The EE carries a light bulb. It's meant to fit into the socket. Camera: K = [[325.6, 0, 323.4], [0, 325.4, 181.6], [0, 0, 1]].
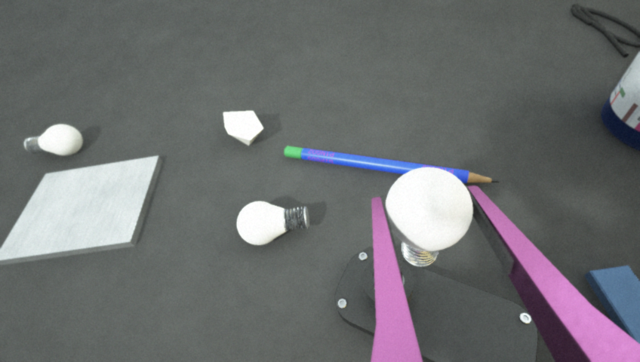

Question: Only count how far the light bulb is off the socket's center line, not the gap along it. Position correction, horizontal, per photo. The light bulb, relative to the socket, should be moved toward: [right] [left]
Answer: Left
